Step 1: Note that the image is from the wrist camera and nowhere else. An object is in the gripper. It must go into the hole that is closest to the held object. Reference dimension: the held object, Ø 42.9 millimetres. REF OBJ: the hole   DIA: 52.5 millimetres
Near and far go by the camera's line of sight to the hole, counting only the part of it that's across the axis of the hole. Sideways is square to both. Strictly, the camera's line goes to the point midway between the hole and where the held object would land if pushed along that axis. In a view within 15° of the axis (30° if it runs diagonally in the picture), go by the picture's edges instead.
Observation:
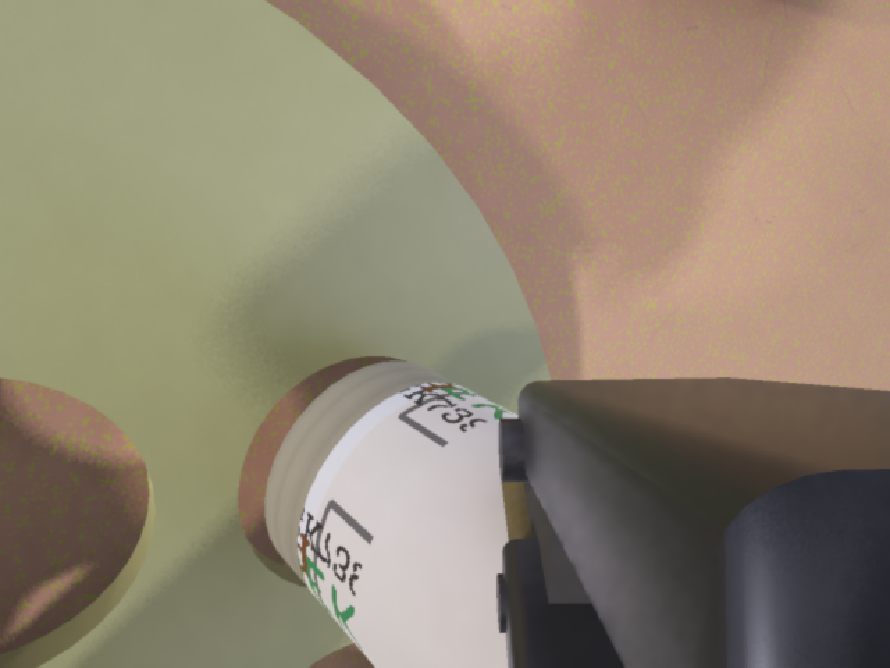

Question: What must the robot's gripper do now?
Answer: Tilt the object's tail end 12° toward the viewer, pivoting on its leading end. Move the object 10 mm away from the viewer. Then slide it straight in.
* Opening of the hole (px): (362, 474)
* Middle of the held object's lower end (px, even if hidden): (366, 464)
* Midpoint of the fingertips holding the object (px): (554, 597)
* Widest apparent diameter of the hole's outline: 253 px
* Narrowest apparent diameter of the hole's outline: 202 px
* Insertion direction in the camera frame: [-0.54, -0.18, 0.82]
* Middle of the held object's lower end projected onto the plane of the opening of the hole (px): (338, 441)
